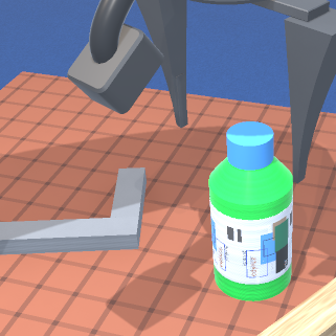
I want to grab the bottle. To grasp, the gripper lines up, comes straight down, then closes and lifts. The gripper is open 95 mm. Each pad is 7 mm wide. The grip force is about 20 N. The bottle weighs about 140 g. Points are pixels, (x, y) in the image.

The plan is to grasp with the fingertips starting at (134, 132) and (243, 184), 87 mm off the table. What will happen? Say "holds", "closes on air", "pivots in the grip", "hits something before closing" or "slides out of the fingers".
hits something before closing
